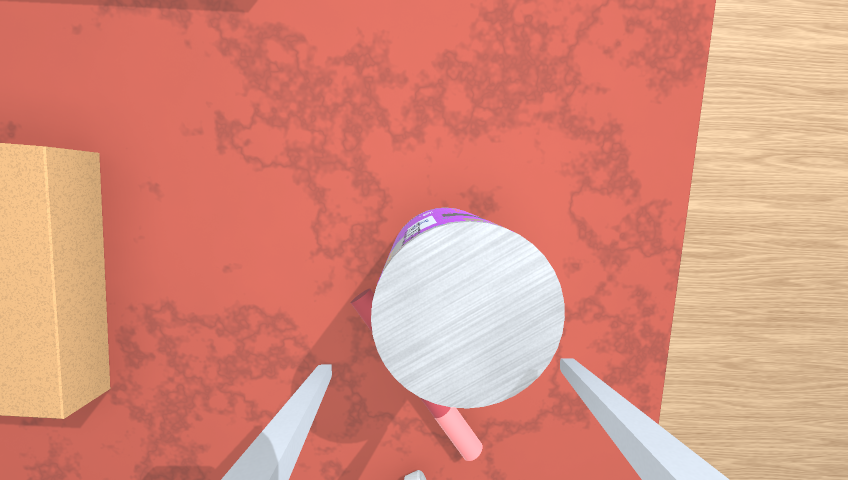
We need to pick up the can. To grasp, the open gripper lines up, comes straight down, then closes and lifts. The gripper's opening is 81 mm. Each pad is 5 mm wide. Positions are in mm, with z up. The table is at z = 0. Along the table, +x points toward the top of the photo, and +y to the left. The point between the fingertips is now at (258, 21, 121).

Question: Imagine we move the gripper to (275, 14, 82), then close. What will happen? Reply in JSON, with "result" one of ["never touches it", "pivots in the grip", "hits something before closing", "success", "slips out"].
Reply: {"result": "success"}

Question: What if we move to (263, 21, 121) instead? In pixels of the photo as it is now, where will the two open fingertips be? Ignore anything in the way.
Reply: (331, 356) and (560, 350)

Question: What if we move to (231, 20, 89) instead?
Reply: (353, 388) and (531, 384)

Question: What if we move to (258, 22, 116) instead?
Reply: (331, 363) and (552, 357)

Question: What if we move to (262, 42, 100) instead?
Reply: (291, 334) and (490, 329)

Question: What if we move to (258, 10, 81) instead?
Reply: (376, 325) and (549, 321)

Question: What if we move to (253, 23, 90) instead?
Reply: (343, 343) and (526, 338)

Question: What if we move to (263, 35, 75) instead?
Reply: (325, 310) and (494, 306)

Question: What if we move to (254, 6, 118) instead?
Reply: (375, 374) and (595, 368)
